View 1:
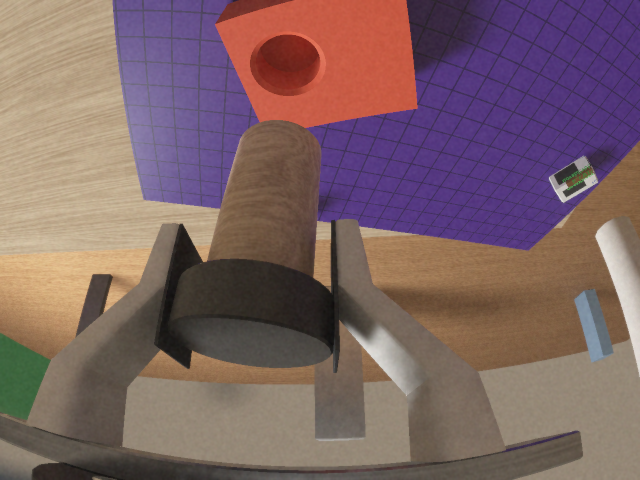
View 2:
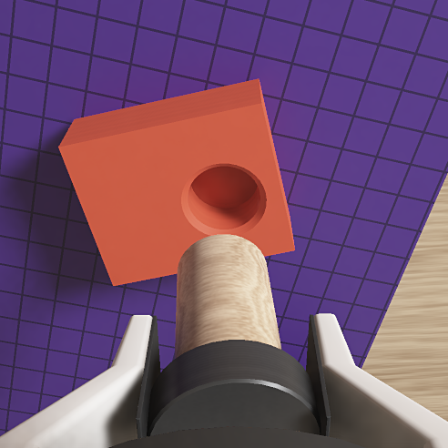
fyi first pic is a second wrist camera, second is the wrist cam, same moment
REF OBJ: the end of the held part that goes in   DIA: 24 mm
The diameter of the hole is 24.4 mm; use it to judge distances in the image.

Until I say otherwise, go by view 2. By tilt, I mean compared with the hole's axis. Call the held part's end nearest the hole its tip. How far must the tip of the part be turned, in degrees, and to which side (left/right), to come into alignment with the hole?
3 degrees, right
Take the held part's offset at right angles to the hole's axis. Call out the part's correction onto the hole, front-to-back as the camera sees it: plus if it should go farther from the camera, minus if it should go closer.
+4 mm
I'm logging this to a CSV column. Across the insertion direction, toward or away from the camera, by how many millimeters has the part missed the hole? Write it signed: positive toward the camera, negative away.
4
